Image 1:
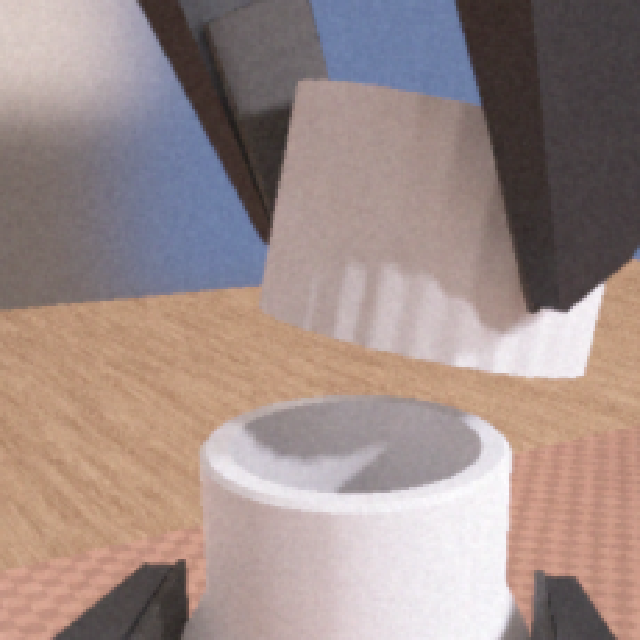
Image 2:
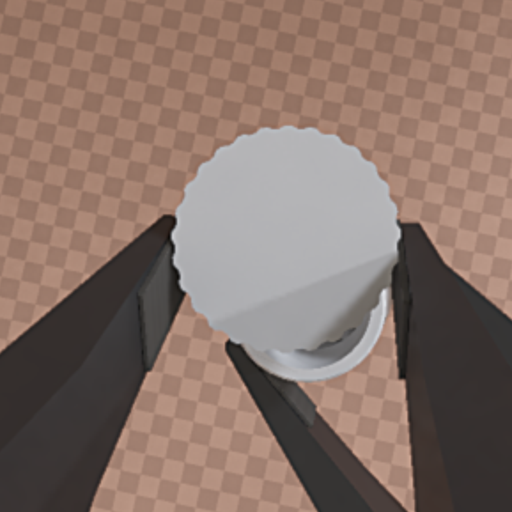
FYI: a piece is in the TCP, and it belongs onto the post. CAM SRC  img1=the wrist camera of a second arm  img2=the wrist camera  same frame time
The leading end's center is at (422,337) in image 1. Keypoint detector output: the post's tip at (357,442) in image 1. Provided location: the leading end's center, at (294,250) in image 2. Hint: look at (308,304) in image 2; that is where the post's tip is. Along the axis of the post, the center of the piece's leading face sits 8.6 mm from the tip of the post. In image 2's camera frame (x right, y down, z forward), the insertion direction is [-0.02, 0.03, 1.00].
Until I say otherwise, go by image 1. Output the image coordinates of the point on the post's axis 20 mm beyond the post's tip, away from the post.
(356,253)

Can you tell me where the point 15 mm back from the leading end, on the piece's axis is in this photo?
(450,204)

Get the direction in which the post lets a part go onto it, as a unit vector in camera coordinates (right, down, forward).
[-0.03, 0.94, 0.33]

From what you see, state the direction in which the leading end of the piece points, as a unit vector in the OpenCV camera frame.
[-0.20, 0.96, 0.17]

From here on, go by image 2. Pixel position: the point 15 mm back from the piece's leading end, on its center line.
(290,241)

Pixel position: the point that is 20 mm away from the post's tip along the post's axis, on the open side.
(302,328)

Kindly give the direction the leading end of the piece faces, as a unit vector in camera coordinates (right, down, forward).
[-0.05, 0.27, 0.96]

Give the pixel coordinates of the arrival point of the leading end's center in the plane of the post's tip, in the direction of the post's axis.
(297,245)

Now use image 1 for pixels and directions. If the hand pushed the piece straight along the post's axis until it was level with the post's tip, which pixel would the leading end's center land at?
(421,409)

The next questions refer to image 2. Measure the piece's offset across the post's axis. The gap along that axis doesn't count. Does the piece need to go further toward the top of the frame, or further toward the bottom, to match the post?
Further toward the bottom

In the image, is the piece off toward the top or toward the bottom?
Top

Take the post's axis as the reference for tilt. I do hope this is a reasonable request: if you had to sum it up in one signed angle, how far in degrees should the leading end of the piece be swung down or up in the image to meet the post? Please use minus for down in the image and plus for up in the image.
+14°

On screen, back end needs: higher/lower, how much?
Lower, 14°

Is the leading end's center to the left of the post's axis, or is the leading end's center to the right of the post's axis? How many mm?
left, 2 mm

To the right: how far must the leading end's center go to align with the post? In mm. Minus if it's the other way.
2

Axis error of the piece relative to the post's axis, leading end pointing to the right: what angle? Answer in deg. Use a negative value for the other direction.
-1
